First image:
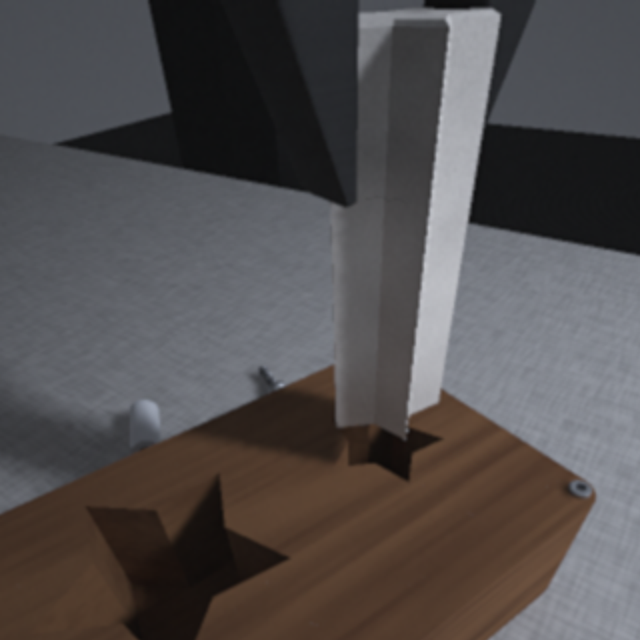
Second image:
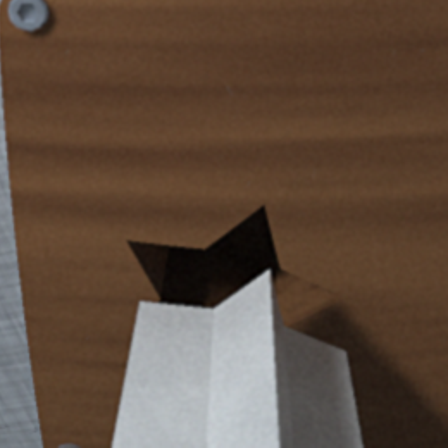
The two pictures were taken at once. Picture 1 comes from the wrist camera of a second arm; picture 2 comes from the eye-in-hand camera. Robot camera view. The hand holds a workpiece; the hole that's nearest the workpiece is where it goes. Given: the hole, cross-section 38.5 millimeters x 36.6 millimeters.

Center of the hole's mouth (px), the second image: x=226, y=300
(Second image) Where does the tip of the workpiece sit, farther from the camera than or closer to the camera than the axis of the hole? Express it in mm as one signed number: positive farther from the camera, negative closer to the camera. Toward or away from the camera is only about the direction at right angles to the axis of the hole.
0.1
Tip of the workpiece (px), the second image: x=233, y=351
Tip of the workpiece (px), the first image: x=381, y=406
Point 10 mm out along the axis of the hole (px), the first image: x=384, y=416
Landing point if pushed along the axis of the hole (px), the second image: x=234, y=300
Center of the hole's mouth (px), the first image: x=382, y=440
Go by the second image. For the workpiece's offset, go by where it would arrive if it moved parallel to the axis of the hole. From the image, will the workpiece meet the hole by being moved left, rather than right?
Yes
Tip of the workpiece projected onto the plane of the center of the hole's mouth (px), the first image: x=379, y=442
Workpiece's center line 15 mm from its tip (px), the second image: x=232, y=411
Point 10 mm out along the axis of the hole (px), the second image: x=225, y=333
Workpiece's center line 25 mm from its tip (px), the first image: x=385, y=332
